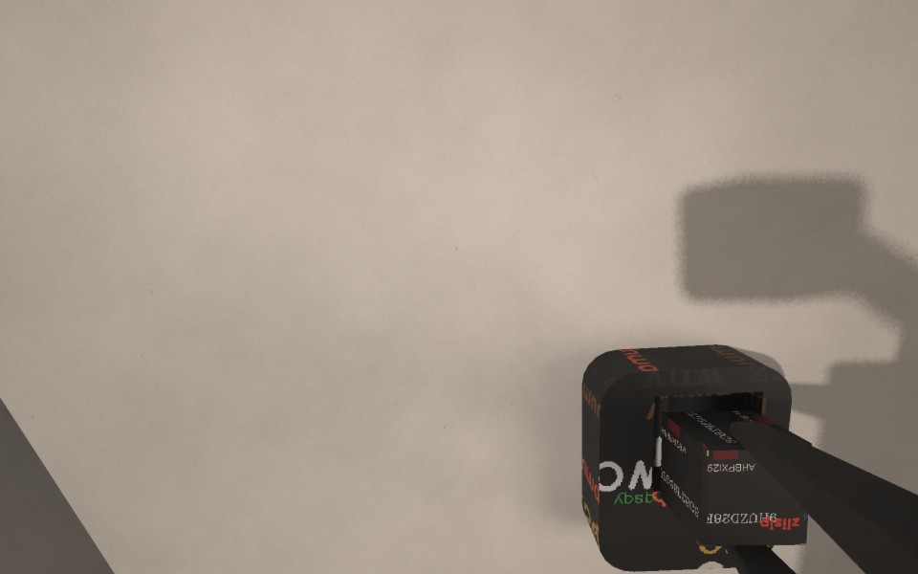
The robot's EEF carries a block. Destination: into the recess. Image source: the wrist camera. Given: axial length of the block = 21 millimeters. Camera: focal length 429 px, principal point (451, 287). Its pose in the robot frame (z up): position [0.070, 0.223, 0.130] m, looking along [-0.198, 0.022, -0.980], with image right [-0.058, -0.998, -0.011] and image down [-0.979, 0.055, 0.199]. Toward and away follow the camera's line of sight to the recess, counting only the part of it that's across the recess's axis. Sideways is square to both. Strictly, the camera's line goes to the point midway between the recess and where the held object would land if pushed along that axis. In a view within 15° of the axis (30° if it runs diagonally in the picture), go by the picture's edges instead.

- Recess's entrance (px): (705, 442)
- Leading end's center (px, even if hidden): (704, 453)
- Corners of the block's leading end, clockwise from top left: (663, 414), (747, 412), (744, 491), (662, 492)
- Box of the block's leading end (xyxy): [662, 412, 747, 492]
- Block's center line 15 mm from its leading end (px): (739, 482)
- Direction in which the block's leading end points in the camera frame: [0.02, -0.09, 1.00]
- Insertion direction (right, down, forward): [0.01, -0.20, 0.98]
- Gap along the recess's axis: 4.1 mm
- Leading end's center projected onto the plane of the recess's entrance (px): (696, 444)

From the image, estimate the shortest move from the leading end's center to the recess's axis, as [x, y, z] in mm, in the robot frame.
[0.5, -2.7, 0.0]

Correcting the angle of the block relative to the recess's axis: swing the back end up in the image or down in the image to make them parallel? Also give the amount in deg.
Down, 4 deg

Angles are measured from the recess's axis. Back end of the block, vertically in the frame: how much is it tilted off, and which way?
4°, up

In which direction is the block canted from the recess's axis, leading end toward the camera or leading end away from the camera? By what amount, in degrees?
Away, 4 deg

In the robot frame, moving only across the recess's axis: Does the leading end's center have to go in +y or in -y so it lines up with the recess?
-y

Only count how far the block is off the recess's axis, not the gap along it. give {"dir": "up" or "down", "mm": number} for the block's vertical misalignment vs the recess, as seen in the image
{"dir": "down", "mm": 2.3}

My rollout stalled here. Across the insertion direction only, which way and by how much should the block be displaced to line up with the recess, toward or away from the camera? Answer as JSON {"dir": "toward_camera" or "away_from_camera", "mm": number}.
{"dir": "away_from_camera", "mm": 1.5}

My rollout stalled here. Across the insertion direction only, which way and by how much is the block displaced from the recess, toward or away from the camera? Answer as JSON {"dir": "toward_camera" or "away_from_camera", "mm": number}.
{"dir": "toward_camera", "mm": 1.5}

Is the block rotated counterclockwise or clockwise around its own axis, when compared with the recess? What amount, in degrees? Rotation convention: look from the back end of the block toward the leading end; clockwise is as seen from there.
Clockwise, 2 deg

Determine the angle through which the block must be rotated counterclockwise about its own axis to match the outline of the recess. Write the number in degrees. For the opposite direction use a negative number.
2

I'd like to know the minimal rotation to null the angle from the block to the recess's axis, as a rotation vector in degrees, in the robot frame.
[0, -6, 0]

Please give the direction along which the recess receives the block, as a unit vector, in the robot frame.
[0.00, 0.00, -1.00]
